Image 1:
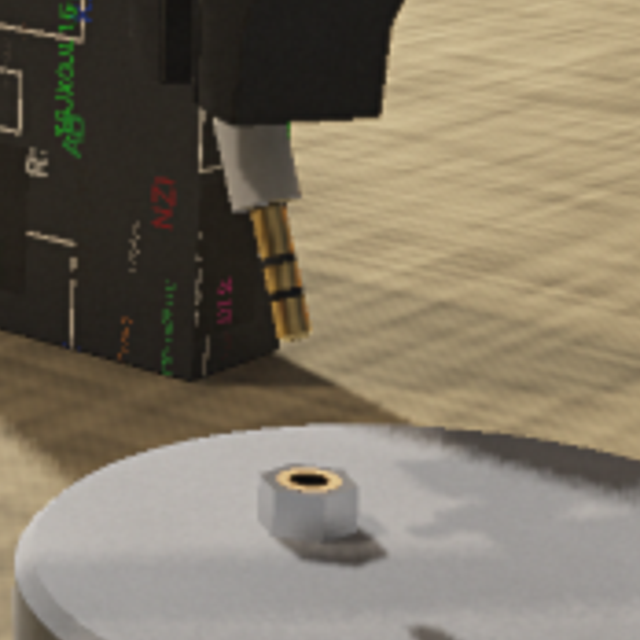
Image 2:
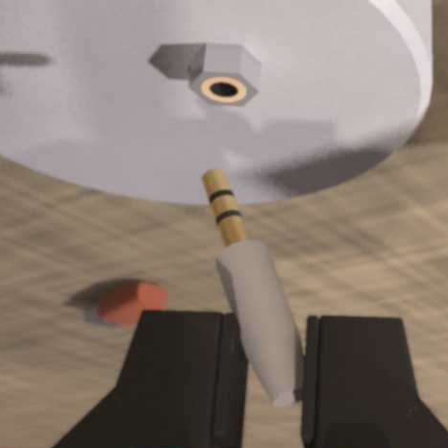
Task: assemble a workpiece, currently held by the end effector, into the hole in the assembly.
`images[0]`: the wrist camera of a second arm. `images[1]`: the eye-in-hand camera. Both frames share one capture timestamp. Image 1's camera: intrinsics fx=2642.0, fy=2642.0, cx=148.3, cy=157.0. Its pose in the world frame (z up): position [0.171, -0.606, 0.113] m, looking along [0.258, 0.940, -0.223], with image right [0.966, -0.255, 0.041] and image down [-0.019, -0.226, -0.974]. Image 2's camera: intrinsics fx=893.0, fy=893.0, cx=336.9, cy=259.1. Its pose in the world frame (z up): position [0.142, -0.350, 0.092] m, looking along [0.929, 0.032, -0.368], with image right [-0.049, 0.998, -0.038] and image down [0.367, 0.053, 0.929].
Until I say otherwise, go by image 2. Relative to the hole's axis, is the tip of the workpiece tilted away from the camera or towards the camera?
away

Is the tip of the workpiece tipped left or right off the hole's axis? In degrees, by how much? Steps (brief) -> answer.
Tip at [212, 173]
30 mm back along its center line: [279, 361]
If it were straight, that would be at [191, 385]
The difference has a component of 83.1 px right
At about 8.06 px/mm, that's 83.1 / 8.06 = 10.3 mm
Its tail end leans asin(10.3 / 30) = 20° that way, so its tip points left
Answer: 20° left

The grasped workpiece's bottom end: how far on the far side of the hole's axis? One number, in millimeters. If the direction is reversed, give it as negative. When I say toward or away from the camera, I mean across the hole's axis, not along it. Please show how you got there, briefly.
Image 2: tip at [212, 173], hole at [223, 89]
Image 1: tip at [296, 340], hole at [309, 480]
Let g be the gap along the axis, d the offset away from image 2's camera, and s the offset to the right in image 2
s ≈ -0.4 mm
In image 2 it looks 11.6 mm out along the axis: 0.85 g + 0.53 d = 11.6
In image 1 it looks -2.1 mm across the axis (right is positive): 0.98 d - 0.21 s = -2.1
Solving: g = 15.0 mm, d = -2.2 mm
Answer: -2.2
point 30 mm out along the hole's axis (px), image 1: [325, 194]
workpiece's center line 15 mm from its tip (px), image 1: [265, 194]
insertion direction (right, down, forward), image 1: [-0.04, 0.97, 0.22]
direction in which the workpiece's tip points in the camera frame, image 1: [0.20, 0.97, -0.10]
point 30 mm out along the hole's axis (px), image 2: [204, 280]
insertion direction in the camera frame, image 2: [0.04, -0.93, 0.37]
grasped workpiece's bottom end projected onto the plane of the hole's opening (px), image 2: [221, 81]
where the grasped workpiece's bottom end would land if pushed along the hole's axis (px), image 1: [288, 481]

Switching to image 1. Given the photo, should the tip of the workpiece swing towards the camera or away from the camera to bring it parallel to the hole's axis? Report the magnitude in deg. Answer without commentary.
18° away

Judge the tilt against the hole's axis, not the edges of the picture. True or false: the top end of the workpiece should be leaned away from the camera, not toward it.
False
